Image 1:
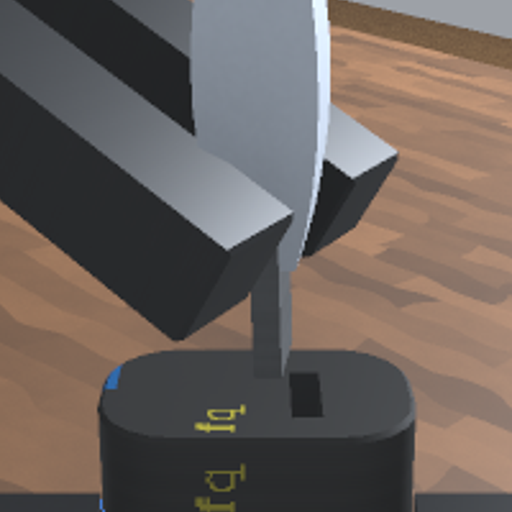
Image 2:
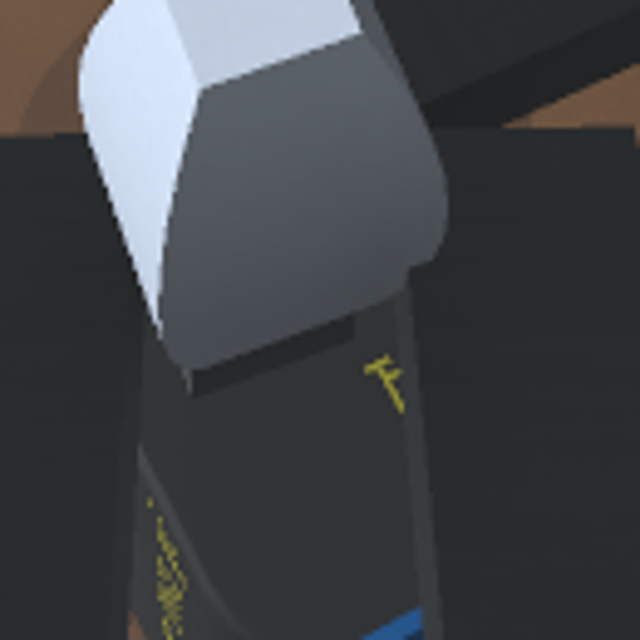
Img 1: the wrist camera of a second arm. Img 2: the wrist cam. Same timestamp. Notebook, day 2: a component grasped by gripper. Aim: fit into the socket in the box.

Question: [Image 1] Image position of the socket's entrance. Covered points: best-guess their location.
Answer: (305, 394)
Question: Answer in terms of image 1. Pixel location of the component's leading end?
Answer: (273, 360)
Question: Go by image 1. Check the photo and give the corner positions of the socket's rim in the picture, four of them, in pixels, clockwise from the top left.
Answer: (289, 372), (318, 372), (323, 417), (291, 417)
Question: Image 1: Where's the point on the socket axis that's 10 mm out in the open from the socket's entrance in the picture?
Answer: (306, 303)
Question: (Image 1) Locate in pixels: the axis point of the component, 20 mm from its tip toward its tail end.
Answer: (267, 171)
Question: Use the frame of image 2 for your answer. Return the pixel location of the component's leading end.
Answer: (265, 348)
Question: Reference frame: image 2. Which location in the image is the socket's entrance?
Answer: (275, 298)
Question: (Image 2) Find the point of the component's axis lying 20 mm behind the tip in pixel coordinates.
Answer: (262, 232)
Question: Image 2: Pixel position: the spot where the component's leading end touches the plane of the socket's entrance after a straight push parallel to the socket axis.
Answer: (264, 363)
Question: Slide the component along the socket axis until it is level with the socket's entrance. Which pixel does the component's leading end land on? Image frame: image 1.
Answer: (273, 383)
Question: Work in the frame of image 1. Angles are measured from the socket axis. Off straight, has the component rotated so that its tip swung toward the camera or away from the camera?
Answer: Toward the camera
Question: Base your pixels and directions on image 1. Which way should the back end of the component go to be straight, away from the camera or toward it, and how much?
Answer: Toward the camera, 3 degrees.
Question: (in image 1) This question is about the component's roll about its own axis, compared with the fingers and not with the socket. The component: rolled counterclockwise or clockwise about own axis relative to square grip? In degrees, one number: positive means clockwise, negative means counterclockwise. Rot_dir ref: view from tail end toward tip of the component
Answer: -20
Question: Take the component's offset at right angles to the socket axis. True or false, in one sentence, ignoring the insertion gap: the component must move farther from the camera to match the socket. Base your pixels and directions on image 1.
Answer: False, it must not move farther from the camera.
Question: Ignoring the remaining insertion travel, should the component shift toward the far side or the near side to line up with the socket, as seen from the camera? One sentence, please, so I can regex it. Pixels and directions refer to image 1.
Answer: It should shift toward the near side.
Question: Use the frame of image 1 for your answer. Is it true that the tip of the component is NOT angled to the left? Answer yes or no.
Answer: yes
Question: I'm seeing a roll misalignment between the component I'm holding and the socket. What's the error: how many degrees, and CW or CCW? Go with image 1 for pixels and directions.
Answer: 8° CW
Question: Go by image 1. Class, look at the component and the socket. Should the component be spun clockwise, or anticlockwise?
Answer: anticlockwise
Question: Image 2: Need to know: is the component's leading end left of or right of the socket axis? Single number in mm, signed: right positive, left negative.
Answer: -0.4
